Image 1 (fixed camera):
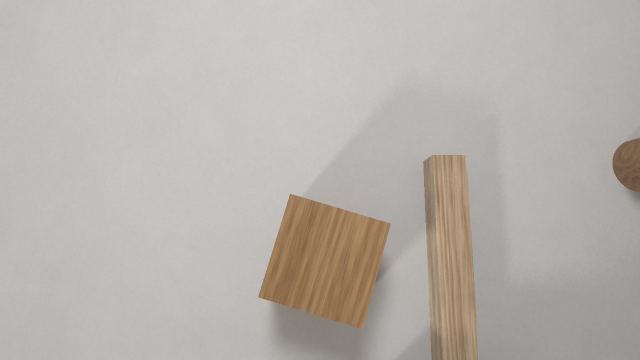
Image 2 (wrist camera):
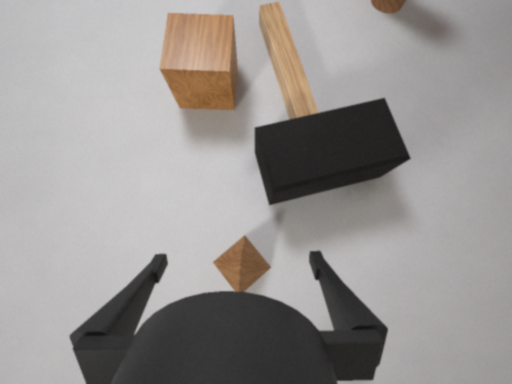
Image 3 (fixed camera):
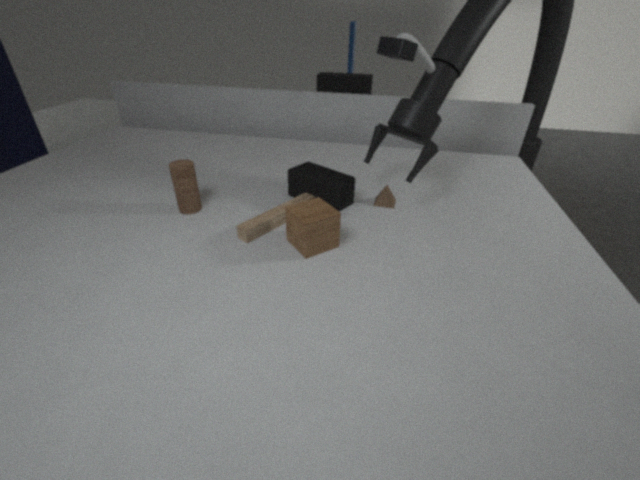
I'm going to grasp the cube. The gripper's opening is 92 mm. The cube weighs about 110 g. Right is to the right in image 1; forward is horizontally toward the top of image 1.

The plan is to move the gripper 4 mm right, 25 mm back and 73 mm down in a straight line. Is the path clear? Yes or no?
No
